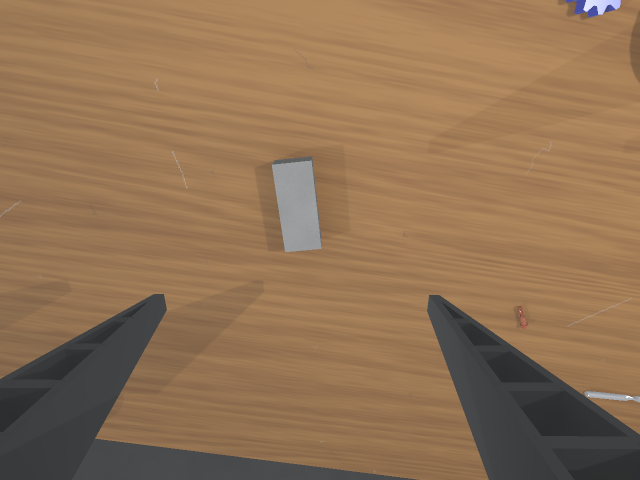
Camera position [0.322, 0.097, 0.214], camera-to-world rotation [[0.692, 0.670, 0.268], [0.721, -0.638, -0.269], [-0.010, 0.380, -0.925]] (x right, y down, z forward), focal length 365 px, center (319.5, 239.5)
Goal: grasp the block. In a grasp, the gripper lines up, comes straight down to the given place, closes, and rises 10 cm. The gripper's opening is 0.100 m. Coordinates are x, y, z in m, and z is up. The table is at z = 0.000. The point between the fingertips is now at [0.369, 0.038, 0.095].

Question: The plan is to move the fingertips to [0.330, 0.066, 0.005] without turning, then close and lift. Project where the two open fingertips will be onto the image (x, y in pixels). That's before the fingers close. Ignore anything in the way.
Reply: [203, 143] and [382, 143]

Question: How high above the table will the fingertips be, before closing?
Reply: 0.005 m

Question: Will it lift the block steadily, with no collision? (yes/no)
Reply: no
